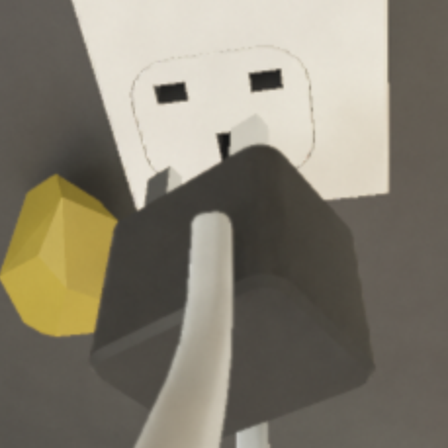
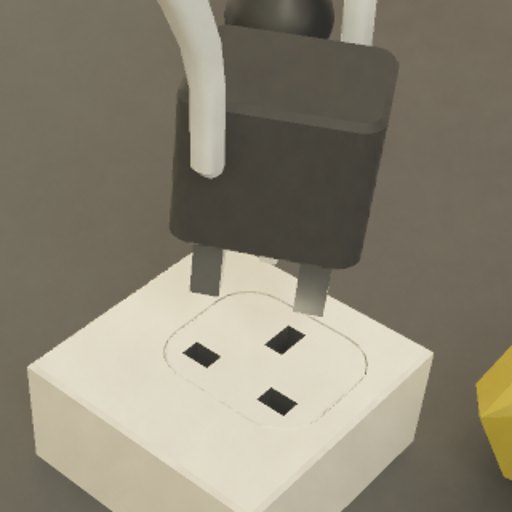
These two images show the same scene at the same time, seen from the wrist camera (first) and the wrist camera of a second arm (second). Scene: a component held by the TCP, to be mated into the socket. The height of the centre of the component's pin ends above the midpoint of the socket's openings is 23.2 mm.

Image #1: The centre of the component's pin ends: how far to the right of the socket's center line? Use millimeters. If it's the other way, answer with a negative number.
2.2

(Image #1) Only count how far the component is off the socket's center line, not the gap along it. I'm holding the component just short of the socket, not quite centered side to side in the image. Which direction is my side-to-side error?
Rightward.

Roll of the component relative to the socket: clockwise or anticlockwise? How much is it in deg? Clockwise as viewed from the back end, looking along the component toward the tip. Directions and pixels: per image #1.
28° anticlockwise

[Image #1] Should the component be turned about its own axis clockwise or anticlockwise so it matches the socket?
Clockwise

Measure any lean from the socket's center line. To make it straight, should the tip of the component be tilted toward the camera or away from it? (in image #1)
The tip should be tilted 3° away from the camera.

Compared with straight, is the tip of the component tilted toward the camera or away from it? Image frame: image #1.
The tip is tilted 3° toward the camera.
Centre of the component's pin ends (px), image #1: [233, 180]
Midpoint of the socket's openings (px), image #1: [224, 121]
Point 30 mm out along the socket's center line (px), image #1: [222, 201]
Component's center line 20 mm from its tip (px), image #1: [233, 248]
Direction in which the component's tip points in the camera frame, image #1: [0.02, -0.68, 0.73]
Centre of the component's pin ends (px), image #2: [264, 273]
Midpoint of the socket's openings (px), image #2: [265, 356]
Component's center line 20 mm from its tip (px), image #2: [275, 196]
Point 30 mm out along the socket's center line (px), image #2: [274, 253]
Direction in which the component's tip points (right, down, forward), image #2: [-0.04, 0.75, 0.67]
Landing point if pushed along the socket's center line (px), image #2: [257, 351]
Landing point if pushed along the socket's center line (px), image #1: [233, 120]

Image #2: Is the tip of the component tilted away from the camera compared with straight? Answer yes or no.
no
